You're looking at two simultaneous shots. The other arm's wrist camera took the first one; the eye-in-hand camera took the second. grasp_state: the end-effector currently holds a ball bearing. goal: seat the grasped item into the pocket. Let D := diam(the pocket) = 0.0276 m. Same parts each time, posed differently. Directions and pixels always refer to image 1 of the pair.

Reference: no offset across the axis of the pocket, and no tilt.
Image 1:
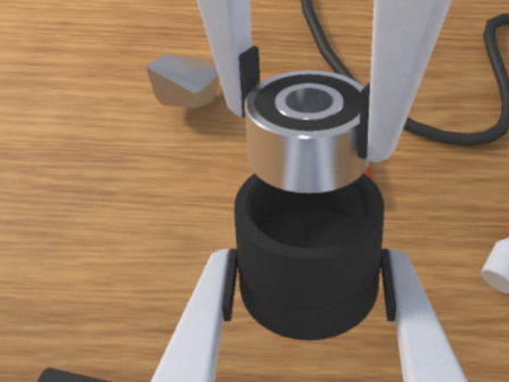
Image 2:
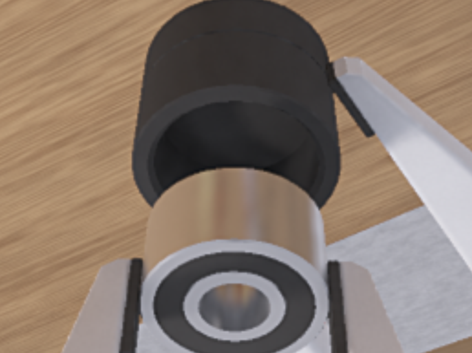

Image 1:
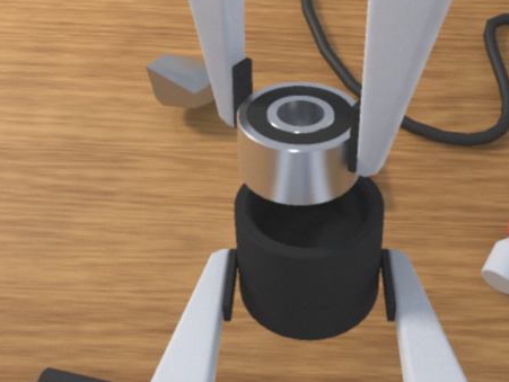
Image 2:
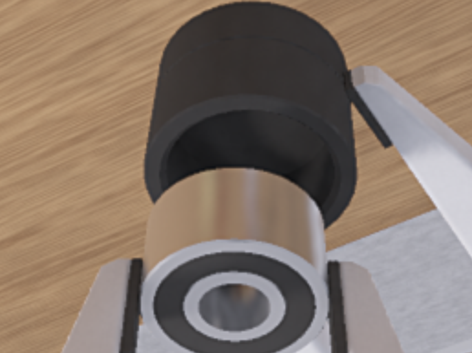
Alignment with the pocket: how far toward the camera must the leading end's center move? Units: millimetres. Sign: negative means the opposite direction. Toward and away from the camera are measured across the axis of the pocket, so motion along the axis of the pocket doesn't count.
0
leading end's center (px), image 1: (299, 163)

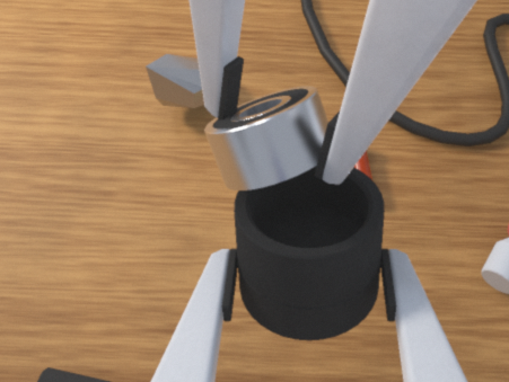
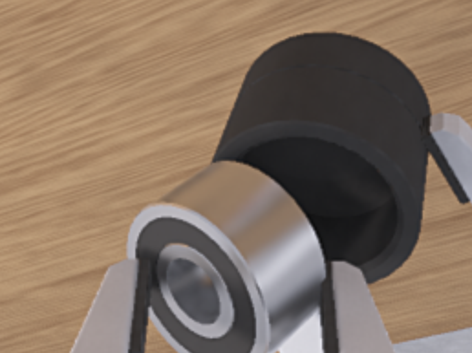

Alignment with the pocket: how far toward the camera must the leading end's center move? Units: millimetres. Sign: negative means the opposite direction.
+4
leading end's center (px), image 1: (280, 162)

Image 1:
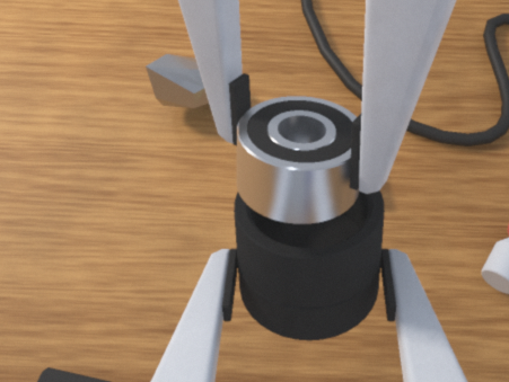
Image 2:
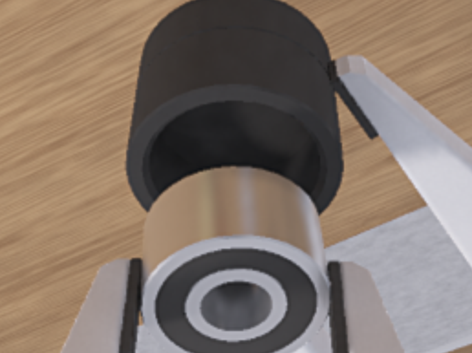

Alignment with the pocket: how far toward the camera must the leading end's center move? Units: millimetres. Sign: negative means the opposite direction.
-4
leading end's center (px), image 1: (298, 180)

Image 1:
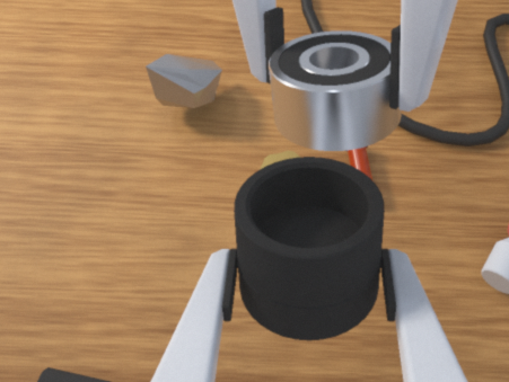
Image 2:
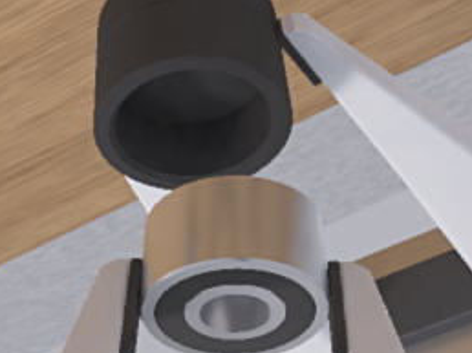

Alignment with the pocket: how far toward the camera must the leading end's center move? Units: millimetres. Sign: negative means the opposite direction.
+1
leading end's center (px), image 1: (337, 113)

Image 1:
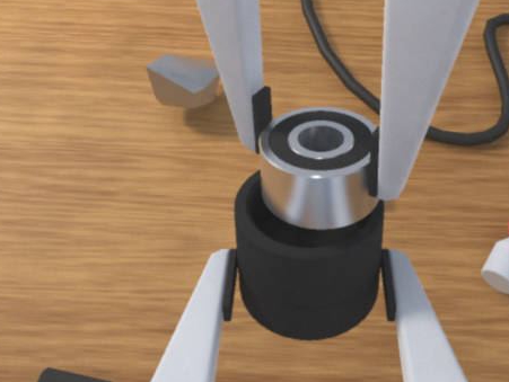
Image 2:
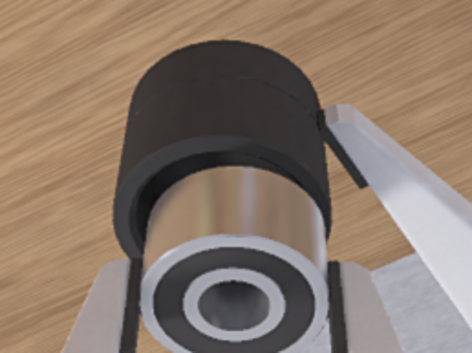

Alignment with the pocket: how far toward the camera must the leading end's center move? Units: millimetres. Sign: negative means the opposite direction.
0
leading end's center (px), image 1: (320, 187)
